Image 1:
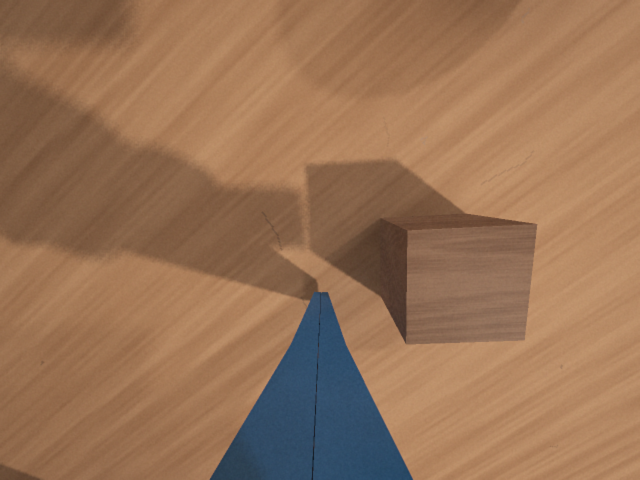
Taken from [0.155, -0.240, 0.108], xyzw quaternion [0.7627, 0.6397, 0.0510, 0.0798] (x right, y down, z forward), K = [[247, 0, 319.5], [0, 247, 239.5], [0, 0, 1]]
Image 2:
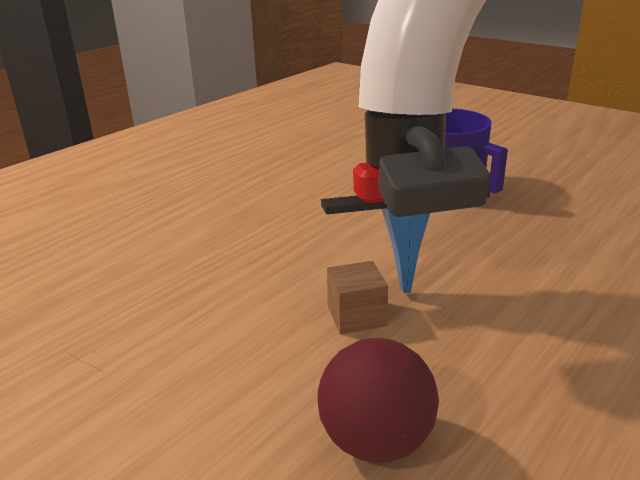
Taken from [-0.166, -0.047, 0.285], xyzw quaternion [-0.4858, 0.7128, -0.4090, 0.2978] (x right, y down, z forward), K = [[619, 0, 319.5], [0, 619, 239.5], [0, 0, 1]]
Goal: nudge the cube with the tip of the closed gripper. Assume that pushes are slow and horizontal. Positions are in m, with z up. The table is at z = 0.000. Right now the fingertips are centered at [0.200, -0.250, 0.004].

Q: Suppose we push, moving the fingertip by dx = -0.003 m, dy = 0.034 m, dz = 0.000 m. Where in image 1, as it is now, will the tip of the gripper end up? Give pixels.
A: [395, 282]

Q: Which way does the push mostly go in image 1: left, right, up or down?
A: right

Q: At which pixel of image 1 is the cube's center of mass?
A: [440, 269]

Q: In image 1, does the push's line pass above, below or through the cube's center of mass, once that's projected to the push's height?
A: Below it

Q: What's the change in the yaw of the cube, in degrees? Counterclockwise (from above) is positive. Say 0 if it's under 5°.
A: 10
